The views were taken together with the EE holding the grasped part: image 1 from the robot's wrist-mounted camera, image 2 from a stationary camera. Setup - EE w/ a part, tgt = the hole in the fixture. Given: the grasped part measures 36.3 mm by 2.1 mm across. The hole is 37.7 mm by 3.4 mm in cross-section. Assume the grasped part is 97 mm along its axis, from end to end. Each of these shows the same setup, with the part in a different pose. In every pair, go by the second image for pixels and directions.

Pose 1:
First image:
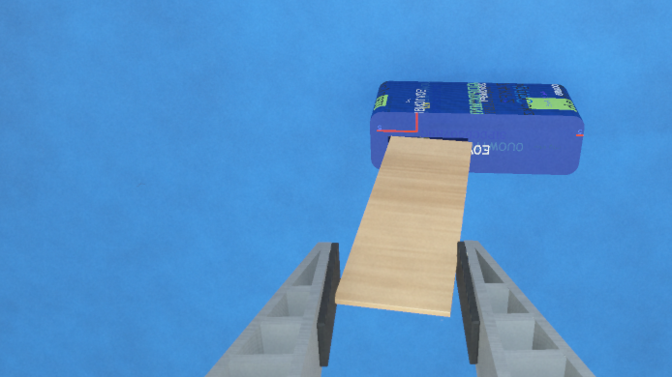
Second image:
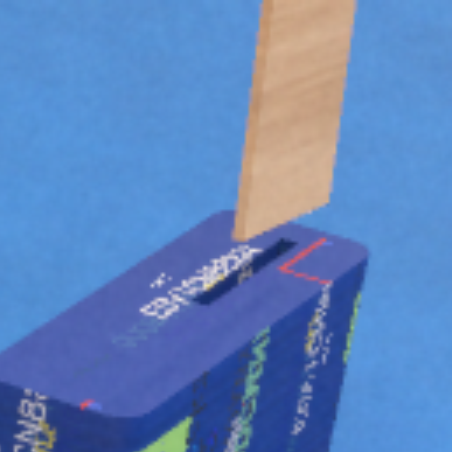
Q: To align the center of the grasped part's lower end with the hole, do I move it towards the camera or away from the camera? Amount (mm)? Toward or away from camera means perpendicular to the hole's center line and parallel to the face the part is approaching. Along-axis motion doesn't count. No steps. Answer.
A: 3.7 mm away

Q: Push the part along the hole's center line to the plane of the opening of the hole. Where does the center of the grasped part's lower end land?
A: (270, 282)

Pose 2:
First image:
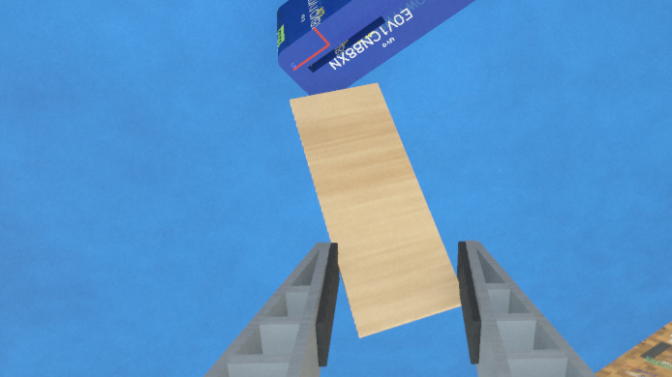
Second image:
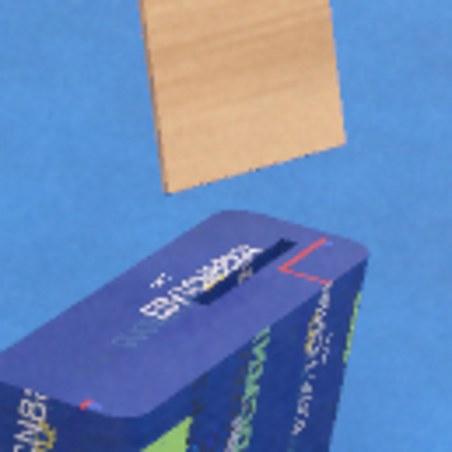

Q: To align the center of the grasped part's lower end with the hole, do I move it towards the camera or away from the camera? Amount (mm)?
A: 14.9 mm towards

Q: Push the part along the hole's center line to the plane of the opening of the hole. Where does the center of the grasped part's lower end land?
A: (241, 239)
